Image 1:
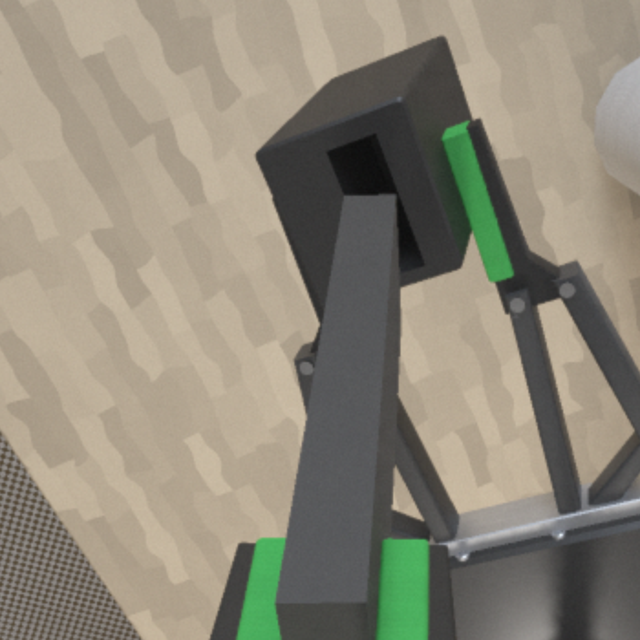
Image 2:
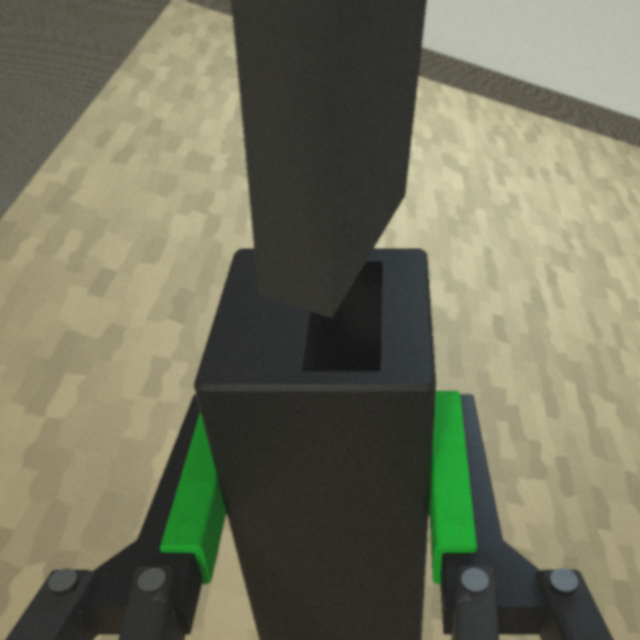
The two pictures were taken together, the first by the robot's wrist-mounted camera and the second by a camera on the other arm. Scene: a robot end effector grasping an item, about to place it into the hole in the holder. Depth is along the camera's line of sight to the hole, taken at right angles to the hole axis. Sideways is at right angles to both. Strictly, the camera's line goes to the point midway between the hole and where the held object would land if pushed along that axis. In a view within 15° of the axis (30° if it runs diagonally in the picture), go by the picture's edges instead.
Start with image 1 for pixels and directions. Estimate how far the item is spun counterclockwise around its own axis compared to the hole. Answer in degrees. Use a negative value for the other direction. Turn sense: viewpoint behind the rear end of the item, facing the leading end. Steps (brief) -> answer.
Across its leading end, its midline runs from [349, 263] to [398, 262]
Matched to the hole, that would run from [351, 270] to [397, 254]
So it's rolled about 19° clockwise
Final answer: -19
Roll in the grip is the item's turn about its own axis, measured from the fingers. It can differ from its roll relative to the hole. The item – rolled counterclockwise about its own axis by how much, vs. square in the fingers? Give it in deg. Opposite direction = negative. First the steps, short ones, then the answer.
Across its leading end, its midline runs from [349, 263] to [398, 262]
Square in the fingers, that would run from [349, 262] to [398, 262]
So it's rolled about 2° counterclockwise
Final answer: 2
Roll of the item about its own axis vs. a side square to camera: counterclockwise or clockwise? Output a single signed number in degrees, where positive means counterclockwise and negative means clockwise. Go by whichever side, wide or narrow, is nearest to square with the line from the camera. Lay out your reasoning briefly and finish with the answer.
Across its leading end, its midline runs from [349, 263] to [398, 262]
Square to the camera, that would run from [349, 259] to [398, 265]
So it's rolled about 9° counterclockwise
Final answer: 9
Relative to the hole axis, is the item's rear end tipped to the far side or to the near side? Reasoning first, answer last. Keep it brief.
Leading end at [374, 262]
50 mm back along its center line: [363, 370]
If it were straight, that would be at [332, 348]
The difference has a component of 7.1 px to the far side
At about 4.3 px/mm, that's 7.1 / 4.3 = 1.7 mm
Its rear end leans asin(1.7 / 50) = 2° that way, so its leading end points to the near side
Final answer: far side
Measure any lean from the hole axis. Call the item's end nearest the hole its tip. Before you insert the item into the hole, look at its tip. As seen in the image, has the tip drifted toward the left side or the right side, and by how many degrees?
The left side, 9 degrees
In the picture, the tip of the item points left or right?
left
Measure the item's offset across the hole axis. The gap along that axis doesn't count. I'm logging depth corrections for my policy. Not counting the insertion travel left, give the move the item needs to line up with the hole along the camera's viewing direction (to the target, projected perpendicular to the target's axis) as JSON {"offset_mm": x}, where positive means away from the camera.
{"offset_mm": -4.9}
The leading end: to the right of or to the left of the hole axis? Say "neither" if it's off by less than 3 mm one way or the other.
right
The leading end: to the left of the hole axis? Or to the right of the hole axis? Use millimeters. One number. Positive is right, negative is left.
5.3
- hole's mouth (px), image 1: [377, 210]
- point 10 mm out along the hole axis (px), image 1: [370, 222]
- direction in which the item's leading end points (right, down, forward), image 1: [0.01, -0.66, 0.75]
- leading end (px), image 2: [337, 241]
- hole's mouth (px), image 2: [346, 311]
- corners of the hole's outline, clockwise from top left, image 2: [317, 260], [382, 260], [380, 371], [301, 371]
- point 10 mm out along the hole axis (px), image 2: [343, 266]
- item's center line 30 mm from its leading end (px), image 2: [342, 61]
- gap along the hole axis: 19.5 mm
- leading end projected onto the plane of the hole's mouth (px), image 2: [343, 334]
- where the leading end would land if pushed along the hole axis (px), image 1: [386, 236]
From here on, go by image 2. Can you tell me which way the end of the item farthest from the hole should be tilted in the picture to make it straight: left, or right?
Left
